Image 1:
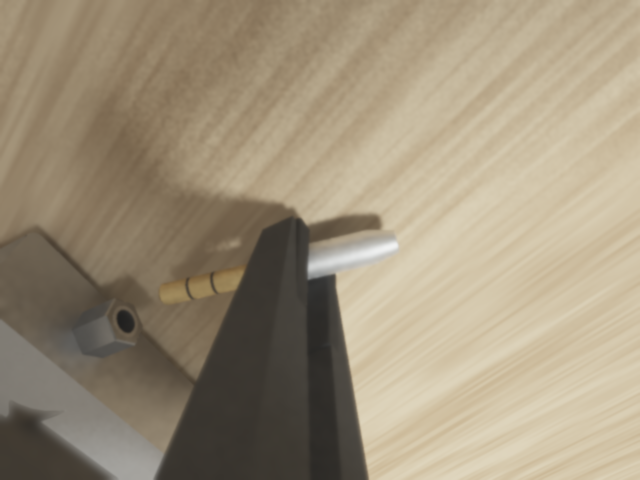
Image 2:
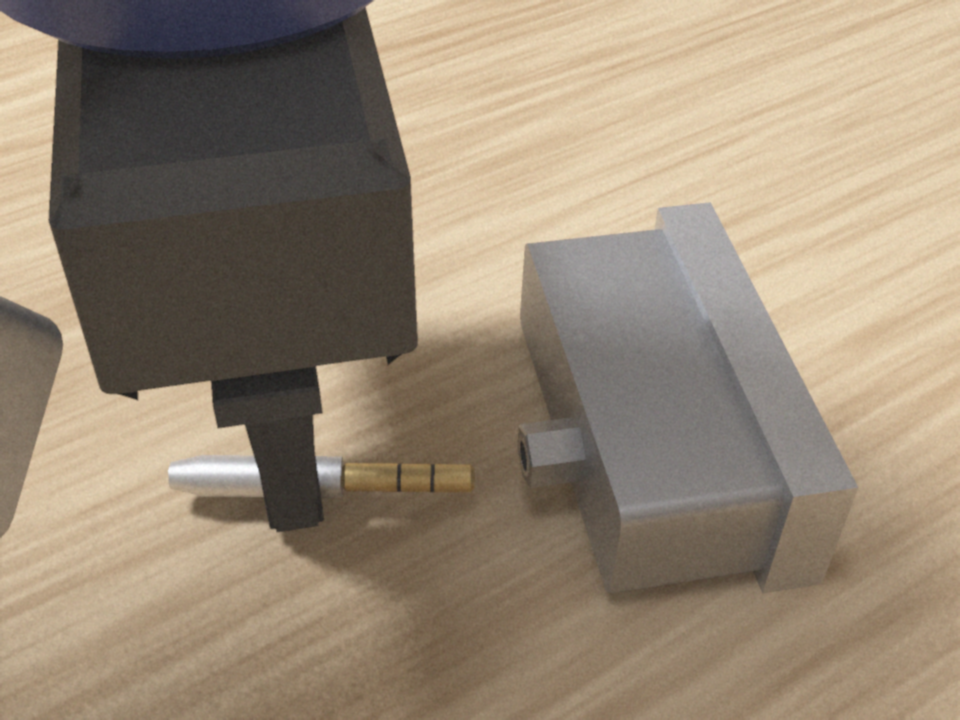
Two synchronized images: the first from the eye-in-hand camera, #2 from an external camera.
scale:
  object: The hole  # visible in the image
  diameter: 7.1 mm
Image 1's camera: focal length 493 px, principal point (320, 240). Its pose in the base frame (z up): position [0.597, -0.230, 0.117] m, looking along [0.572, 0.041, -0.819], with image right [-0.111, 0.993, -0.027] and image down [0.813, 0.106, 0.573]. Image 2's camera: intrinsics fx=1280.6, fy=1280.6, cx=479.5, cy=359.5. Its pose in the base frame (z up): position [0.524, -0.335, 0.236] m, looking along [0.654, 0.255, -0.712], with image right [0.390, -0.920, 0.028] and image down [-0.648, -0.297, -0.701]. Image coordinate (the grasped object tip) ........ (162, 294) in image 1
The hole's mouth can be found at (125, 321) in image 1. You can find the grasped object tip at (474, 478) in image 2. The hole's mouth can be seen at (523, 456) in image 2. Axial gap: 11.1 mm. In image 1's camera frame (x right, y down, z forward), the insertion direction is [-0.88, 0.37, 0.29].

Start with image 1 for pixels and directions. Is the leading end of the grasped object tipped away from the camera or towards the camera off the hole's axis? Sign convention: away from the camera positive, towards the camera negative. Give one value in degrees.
-6

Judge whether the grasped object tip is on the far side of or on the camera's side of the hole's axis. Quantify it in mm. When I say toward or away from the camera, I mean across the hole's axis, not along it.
far side, 5.0 mm

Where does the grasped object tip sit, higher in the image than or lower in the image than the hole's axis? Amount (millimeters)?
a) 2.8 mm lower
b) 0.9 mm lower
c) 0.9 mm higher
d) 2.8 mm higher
d

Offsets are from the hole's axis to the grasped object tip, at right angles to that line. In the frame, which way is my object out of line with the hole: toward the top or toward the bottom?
top

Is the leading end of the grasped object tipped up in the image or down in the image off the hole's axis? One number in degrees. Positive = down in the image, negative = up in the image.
-9

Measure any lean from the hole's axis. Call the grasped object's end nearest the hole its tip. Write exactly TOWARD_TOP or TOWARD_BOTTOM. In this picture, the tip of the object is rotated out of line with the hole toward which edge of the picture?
TOWARD_TOP
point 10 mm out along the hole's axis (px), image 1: (153, 309)
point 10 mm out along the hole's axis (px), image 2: (480, 462)
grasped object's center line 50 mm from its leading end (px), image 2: (253, 476)
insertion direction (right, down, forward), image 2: [0.98, -0.12, 0.16]
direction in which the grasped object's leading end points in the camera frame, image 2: [1.00, 0.01, 0.02]
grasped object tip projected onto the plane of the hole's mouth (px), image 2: (522, 472)
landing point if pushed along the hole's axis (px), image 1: (132, 307)

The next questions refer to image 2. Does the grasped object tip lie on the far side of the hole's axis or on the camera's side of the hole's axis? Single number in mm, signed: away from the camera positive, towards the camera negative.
4.5

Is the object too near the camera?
No
